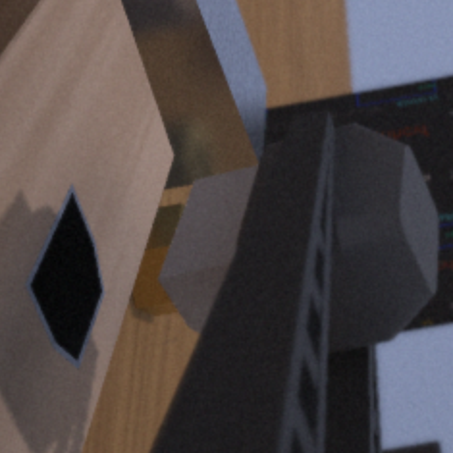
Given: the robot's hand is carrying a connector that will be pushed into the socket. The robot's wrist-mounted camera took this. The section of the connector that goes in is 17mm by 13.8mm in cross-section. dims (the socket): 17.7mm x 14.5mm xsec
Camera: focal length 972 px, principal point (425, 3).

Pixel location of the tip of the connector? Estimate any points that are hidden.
(199, 266)

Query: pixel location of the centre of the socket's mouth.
(71, 281)

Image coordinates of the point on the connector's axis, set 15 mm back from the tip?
(311, 242)

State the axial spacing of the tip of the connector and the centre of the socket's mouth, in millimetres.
15.9 mm

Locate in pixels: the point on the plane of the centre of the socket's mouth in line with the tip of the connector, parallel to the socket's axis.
(75, 288)

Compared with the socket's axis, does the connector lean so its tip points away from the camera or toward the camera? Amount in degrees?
Away, 11 deg

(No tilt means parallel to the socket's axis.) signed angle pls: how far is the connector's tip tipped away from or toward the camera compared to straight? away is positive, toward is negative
+11°

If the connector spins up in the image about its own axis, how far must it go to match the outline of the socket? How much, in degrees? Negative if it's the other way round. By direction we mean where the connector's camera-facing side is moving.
4

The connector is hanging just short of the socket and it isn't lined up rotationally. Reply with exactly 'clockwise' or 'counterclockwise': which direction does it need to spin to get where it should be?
clockwise

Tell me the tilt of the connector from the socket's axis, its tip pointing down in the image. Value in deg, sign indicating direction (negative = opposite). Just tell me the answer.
2

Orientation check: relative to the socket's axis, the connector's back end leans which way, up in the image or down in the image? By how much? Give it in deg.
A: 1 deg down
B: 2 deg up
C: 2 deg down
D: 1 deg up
B
